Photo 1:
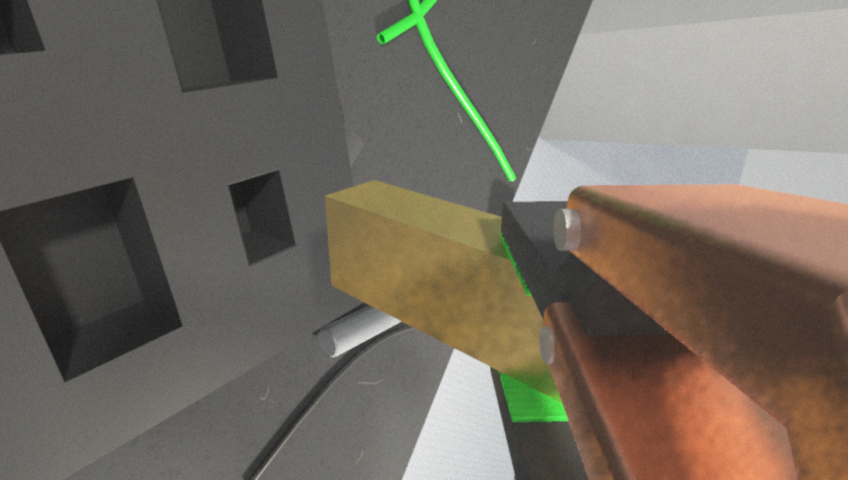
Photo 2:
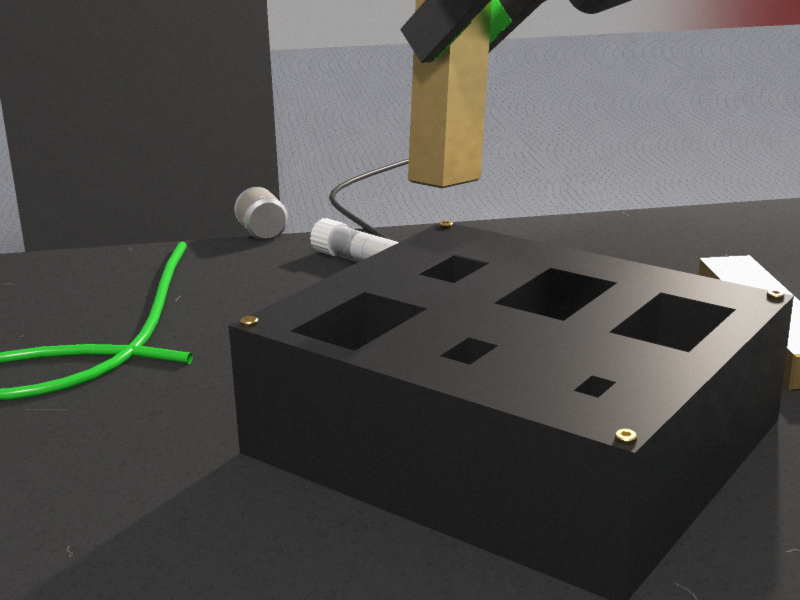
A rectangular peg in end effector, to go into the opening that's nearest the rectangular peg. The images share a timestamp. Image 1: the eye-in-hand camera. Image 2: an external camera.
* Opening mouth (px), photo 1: [265, 217]
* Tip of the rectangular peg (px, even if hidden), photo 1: [350, 231]
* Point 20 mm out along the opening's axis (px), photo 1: [301, 226]
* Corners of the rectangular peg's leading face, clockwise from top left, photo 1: [325, 197], [368, 184], [371, 260], [331, 278]
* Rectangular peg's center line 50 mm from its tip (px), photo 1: [503, 292]
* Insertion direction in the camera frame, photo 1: [-0.74, -0.17, 0.65]
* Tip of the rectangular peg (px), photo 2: [444, 181]
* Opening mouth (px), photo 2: [453, 268]
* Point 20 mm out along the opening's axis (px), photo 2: [453, 223]
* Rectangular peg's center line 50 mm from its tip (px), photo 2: [451, 57]
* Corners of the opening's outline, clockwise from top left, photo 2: [417, 273], [453, 254], [488, 262], [453, 282]
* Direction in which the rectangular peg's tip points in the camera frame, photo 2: [-0.04, 0.95, 0.30]
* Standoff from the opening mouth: 37.1 mm
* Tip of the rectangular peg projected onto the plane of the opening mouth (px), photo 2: [444, 266]
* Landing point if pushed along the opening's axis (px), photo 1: [276, 213]
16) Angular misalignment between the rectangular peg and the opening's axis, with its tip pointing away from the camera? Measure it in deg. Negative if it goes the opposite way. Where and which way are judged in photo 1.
-3.8
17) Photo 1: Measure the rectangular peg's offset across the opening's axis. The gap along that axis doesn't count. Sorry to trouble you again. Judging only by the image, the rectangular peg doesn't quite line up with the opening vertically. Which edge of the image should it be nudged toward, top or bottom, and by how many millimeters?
Bottom, 2.2 mm
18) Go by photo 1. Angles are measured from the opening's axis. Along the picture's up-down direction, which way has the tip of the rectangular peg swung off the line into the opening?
Upward
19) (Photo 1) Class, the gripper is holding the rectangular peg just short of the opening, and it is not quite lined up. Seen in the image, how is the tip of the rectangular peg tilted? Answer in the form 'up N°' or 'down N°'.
up 5.4°
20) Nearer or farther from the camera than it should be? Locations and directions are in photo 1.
farther
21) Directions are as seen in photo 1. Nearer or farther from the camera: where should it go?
nearer
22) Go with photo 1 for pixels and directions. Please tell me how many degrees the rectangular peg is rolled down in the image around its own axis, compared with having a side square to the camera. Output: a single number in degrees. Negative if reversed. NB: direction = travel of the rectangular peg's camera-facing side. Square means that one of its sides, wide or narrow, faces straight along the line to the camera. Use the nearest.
+33.6
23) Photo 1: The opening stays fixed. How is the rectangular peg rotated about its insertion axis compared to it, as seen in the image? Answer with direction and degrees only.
clockwise 2.7 degrees
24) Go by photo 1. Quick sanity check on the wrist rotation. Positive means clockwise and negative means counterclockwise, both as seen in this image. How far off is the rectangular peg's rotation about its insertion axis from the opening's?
2.7°
